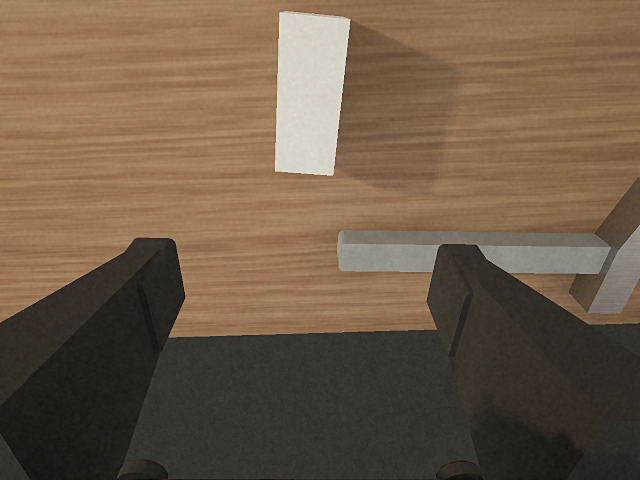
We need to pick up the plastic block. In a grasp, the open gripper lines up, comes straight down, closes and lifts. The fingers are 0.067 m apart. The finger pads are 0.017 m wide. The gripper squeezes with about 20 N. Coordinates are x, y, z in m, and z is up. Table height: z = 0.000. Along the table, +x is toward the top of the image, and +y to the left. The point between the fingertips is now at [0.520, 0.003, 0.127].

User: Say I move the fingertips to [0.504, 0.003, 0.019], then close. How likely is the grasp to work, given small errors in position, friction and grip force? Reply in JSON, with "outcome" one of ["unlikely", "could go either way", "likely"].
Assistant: {"outcome": "could go either way"}

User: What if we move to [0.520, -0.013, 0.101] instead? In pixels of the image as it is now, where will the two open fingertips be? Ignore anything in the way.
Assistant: [254, 222] and [459, 227]

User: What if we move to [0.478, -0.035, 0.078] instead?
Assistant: [321, 283] and [475, 285]

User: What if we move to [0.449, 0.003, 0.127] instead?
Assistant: [217, 432] and [402, 433]
